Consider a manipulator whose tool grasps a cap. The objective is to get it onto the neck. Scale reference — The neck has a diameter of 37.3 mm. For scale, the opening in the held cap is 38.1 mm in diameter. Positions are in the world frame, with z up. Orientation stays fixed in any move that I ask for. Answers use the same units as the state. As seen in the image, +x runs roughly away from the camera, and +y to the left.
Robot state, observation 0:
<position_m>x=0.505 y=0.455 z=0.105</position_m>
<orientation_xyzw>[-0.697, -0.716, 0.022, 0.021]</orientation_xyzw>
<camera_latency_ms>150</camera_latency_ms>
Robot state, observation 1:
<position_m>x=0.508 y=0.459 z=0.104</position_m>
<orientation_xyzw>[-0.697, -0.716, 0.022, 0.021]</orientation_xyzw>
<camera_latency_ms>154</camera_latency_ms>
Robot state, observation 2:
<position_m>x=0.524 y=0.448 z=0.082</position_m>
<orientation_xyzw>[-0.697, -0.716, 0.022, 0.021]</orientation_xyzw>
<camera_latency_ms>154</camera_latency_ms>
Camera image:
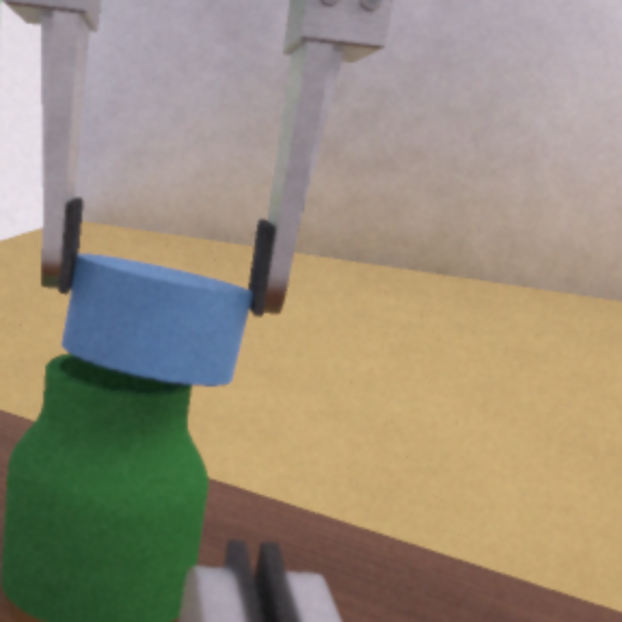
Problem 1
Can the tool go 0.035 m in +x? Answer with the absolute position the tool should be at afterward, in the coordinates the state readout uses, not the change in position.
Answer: x=0.559 y=0.448 z=0.082
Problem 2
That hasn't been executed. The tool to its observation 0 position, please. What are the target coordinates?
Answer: x=0.505 y=0.455 z=0.105
